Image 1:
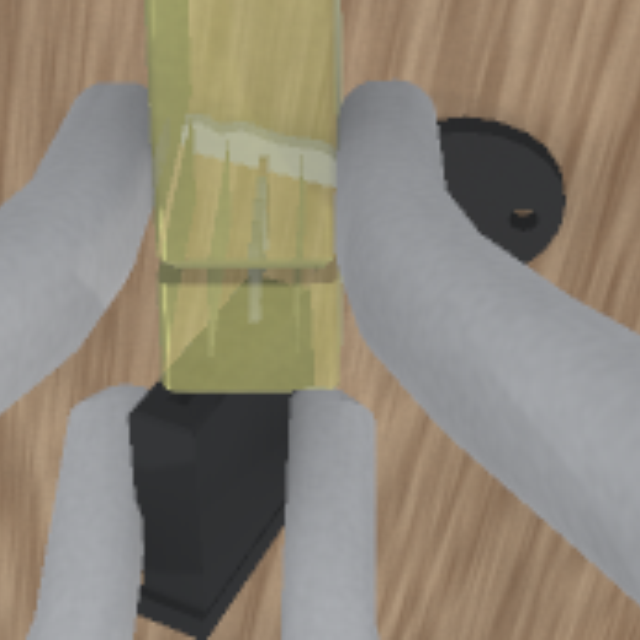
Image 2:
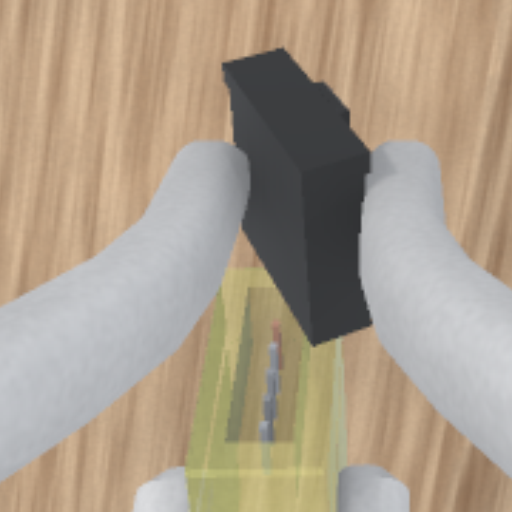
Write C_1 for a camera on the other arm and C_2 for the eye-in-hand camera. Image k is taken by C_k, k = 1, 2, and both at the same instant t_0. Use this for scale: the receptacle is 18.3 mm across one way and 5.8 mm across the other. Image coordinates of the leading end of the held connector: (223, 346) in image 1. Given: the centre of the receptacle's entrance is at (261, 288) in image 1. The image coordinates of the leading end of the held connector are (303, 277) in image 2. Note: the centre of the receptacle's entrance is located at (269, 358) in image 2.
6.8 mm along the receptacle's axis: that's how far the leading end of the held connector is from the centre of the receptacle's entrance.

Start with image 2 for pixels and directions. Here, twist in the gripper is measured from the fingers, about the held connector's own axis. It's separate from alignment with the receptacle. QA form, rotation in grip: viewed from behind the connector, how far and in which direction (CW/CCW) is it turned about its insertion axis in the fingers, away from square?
26° CCW

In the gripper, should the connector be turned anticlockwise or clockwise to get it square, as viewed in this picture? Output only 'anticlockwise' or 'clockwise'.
clockwise

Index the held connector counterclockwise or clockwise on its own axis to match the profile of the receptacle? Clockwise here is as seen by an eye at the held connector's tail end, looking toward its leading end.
Clockwise

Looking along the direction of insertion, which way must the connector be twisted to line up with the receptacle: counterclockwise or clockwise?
clockwise

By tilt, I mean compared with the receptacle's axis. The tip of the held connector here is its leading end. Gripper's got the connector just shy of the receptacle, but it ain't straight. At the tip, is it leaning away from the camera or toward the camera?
Toward

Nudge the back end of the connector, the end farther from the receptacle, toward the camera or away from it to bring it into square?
Toward the camera

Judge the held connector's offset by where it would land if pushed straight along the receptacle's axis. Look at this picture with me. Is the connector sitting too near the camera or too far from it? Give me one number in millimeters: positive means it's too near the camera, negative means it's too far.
-2.5 mm

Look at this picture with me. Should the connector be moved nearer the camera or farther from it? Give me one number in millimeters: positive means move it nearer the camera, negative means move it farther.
+2.5 mm
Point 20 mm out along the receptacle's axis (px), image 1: (267, 520)
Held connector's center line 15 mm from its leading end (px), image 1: (234, 505)
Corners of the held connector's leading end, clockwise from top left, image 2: (241, 231), (295, 214), (372, 328), (312, 349)
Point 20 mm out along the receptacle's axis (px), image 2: (256, 180)
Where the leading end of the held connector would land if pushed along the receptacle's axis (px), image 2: (306, 334)
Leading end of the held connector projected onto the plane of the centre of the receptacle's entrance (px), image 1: (221, 266)
